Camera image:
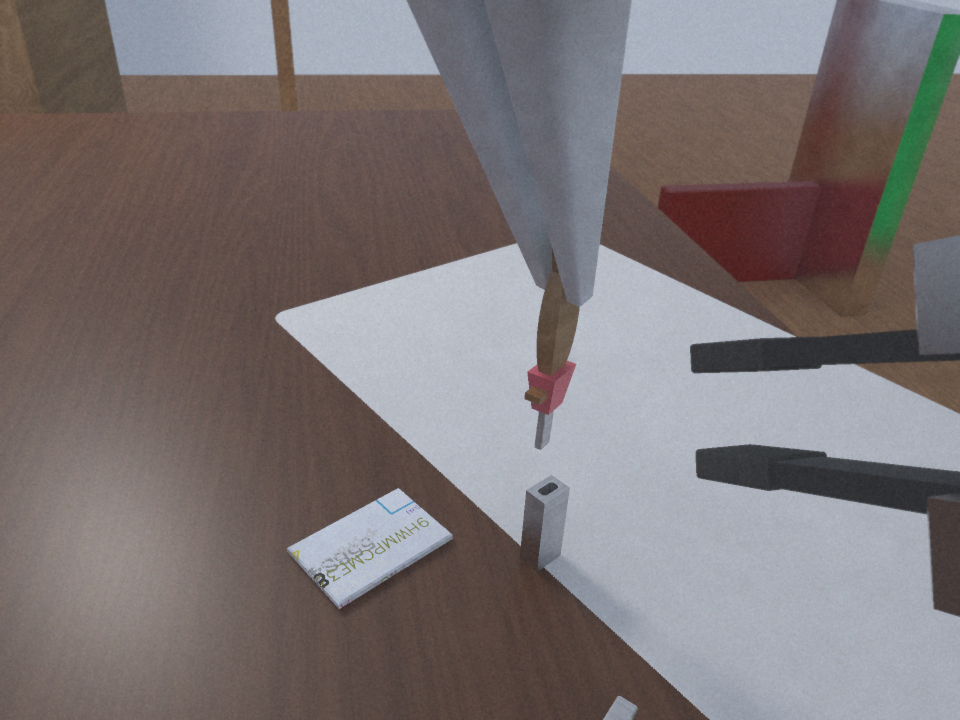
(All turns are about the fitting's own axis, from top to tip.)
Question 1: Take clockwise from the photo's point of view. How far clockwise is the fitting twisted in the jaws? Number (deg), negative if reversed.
-15

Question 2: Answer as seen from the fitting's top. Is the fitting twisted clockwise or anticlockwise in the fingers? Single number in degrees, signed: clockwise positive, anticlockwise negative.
-15
